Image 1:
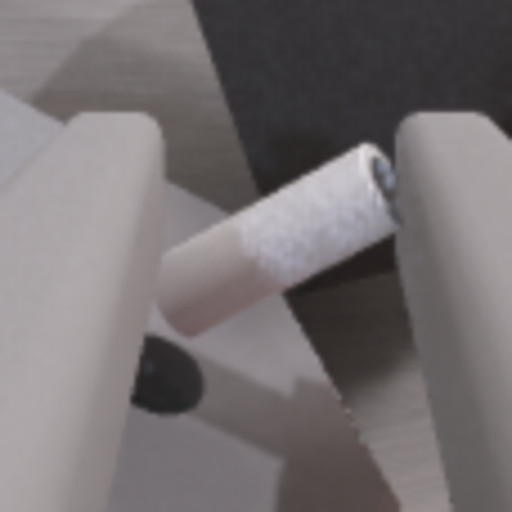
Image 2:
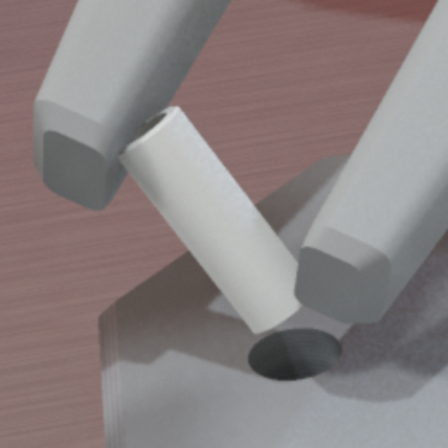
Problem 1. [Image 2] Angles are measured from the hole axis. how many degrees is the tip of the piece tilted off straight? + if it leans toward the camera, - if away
+17°

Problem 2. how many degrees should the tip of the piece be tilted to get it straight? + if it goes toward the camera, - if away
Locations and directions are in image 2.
-17°

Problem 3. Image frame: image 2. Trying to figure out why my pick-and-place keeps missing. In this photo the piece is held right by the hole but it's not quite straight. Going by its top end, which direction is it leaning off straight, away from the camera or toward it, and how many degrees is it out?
Away from the camera, 17°

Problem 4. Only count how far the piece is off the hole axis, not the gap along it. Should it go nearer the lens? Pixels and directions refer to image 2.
No

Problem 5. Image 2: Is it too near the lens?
Yes

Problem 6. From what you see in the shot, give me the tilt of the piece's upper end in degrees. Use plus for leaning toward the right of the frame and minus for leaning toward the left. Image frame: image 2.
-28°
